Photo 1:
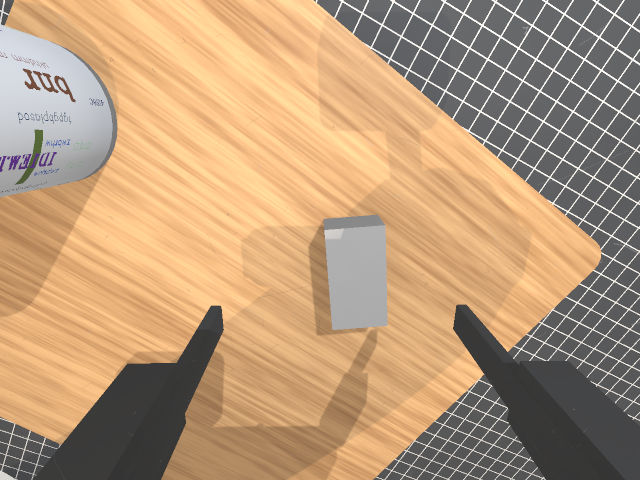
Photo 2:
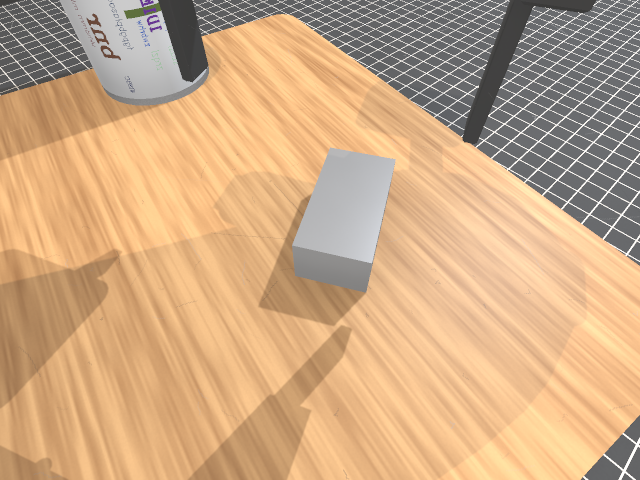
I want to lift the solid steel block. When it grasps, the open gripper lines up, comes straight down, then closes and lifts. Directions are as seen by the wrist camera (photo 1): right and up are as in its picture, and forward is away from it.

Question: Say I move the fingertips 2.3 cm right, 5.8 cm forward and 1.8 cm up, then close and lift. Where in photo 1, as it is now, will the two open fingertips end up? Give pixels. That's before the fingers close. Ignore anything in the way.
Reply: (287, 265) and (452, 264)

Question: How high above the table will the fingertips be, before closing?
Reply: 0.8 cm

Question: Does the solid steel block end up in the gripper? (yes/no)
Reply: yes

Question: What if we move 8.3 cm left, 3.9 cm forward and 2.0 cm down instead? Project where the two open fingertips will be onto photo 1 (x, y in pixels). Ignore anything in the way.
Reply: (95, 337) and (278, 336)

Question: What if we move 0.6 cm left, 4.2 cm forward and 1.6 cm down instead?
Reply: (233, 327) and (413, 327)

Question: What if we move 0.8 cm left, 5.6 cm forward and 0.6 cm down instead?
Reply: (236, 305) and (404, 305)

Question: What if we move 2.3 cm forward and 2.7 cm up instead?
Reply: (236, 253) and (435, 253)
